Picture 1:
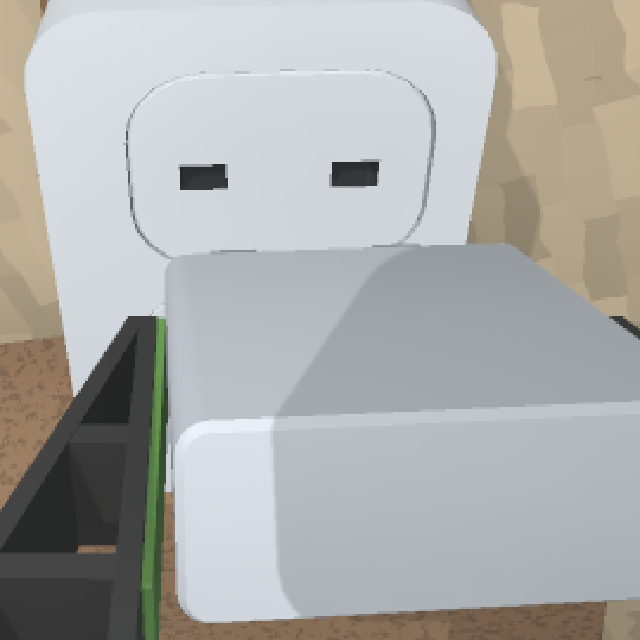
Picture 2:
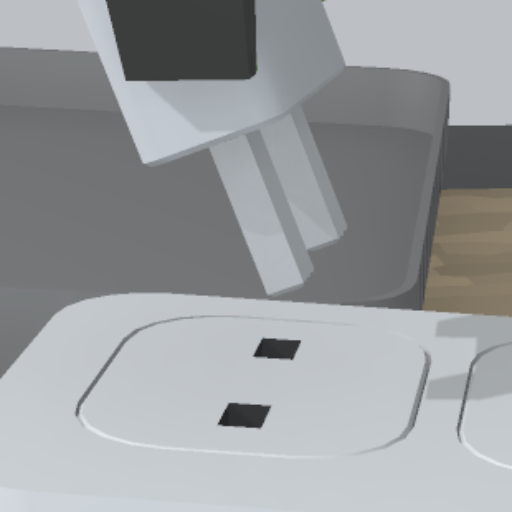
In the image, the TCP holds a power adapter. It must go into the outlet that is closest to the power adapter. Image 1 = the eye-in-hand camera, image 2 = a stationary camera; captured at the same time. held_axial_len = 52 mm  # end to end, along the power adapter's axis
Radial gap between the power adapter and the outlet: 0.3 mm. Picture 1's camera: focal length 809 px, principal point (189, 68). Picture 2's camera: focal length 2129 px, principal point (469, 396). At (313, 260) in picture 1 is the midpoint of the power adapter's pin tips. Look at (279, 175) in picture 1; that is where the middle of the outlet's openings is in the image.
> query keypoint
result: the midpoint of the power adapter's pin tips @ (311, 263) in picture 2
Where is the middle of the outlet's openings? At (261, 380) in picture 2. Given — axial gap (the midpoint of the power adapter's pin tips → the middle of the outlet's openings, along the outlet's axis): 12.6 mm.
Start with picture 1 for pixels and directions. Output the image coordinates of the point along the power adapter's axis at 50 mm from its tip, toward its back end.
(451, 498)
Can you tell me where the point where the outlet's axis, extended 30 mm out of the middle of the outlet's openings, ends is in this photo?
(302, 339)
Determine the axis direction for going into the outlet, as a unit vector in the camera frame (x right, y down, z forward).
[0.01, -0.50, 0.86]
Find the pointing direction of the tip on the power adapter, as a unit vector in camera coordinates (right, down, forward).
[-0.05, -0.12, 0.99]
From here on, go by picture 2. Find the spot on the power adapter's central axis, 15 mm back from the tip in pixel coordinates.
(260, 133)
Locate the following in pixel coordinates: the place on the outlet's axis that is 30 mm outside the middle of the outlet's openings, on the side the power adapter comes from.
(266, 108)
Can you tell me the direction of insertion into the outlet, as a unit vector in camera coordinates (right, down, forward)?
[-0.05, 0.94, 0.34]
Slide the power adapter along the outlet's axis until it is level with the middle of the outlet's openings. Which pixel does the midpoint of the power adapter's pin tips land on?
(308, 372)
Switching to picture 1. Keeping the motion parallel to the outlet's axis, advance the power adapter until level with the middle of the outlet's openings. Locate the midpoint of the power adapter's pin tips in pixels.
(303, 200)
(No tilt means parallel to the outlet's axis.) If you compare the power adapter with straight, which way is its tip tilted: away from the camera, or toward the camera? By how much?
Away from the camera, 23 degrees
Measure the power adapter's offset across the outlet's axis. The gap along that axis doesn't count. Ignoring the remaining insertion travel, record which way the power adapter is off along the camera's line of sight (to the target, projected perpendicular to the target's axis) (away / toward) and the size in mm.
Away, 5.1 mm
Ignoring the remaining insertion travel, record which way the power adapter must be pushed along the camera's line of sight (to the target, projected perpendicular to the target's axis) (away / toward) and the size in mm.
Toward, 5.1 mm
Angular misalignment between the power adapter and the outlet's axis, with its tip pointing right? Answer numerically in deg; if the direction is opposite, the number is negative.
-8
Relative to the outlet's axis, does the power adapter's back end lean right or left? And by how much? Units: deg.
right, 8 degrees
